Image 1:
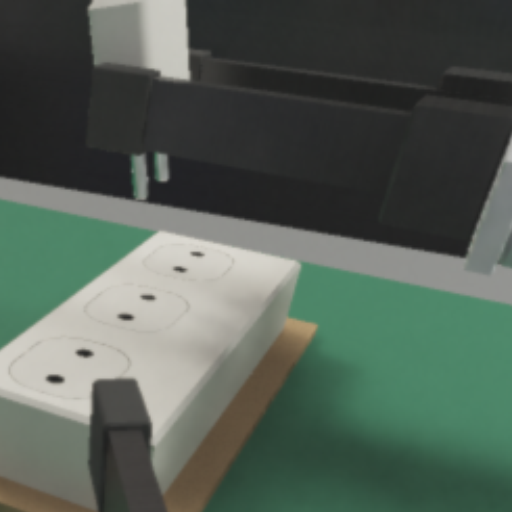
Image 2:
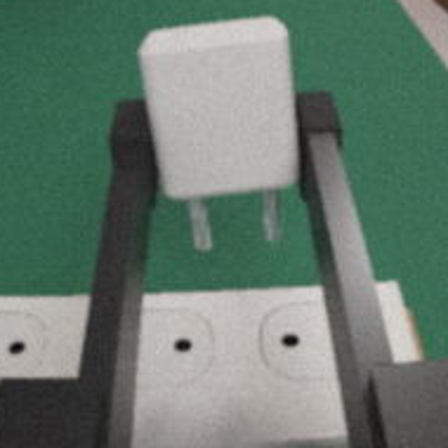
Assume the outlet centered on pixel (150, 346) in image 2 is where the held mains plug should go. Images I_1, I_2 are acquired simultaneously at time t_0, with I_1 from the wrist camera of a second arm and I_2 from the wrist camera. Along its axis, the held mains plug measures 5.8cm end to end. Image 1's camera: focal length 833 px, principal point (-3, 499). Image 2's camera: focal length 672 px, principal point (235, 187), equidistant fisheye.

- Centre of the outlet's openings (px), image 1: (137, 306)
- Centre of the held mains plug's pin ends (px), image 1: (152, 188)
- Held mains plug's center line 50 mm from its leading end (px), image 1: (139, 16)
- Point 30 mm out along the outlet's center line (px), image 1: (151, 213)
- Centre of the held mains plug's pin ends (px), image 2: (239, 242)
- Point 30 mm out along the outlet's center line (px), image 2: (136, 272)
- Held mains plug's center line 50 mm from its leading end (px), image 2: (215, 60)
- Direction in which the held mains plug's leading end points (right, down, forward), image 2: [0.12, 0.90, 0.42]
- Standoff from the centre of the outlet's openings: 29.6 mm
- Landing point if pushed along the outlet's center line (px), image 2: (241, 316)
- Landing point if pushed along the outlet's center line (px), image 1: (139, 274)
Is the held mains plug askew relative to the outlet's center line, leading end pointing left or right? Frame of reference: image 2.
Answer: Right
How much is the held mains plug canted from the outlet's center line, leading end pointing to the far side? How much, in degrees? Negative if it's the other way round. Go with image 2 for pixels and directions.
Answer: -13
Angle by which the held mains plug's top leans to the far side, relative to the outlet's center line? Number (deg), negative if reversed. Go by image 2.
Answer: +13
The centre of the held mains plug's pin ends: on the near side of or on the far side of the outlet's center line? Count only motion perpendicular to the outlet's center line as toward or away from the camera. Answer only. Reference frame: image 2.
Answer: Far side
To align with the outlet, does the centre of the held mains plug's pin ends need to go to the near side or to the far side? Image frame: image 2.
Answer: Near side
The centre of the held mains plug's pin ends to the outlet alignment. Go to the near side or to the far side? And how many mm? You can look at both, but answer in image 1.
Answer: Near side, 28.6 mm
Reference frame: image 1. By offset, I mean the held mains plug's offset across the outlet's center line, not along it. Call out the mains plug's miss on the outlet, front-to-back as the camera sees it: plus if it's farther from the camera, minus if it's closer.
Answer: +28.6 mm
